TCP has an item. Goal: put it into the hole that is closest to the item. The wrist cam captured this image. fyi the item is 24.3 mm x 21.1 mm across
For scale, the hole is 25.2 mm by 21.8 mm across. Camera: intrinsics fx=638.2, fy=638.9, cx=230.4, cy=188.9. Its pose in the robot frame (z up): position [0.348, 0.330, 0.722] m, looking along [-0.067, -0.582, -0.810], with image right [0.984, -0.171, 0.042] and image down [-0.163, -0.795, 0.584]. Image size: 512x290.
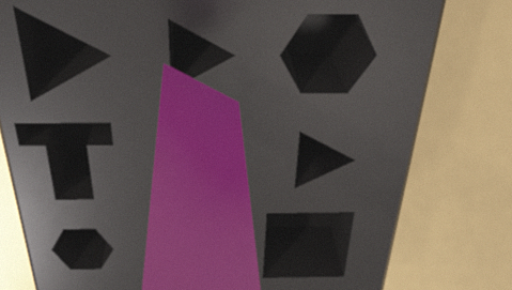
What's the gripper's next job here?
It's lined up and straight, so push it straight in.
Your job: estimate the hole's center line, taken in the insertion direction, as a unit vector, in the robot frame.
[0.00, 0.00, -1.00]
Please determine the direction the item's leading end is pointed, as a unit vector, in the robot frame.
[0.00, 0.00, -1.00]
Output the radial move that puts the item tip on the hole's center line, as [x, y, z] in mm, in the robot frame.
[0.2, 0.0, 0.0]
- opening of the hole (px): [191, 55]
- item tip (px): [189, 102]
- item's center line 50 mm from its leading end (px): [188, 208]
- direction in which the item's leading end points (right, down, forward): [-0.04, -0.59, 0.81]
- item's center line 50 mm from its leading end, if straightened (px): [187, 208]
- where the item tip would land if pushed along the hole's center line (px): [190, 55]
